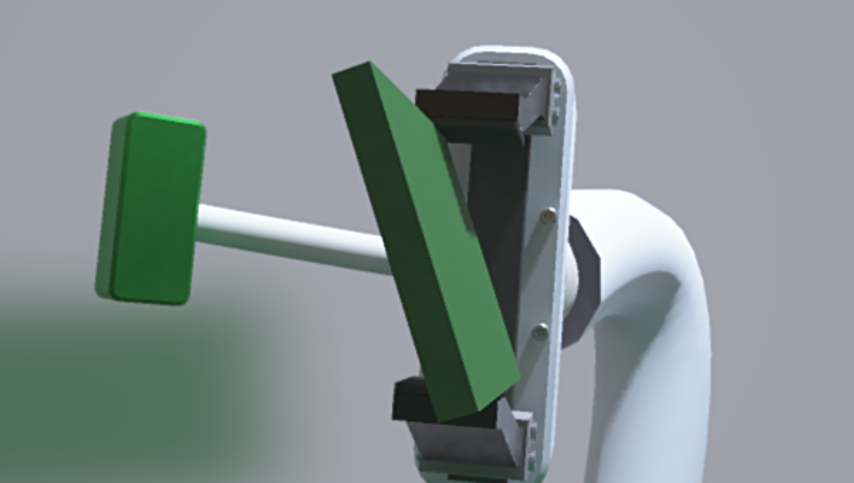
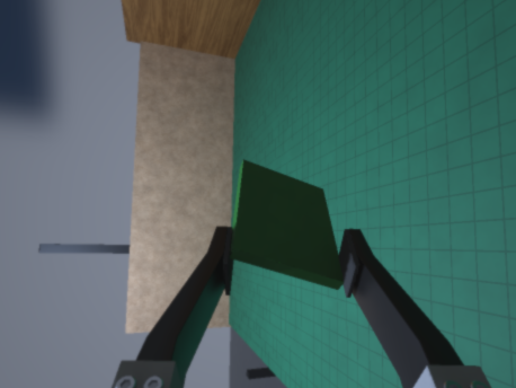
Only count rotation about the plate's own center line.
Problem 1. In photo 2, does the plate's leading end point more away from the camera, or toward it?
Away

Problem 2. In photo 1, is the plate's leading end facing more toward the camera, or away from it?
Toward

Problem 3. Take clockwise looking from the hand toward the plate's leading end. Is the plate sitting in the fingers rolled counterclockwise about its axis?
No

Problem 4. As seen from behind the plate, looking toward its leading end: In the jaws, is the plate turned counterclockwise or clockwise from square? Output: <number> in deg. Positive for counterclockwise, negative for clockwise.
-22
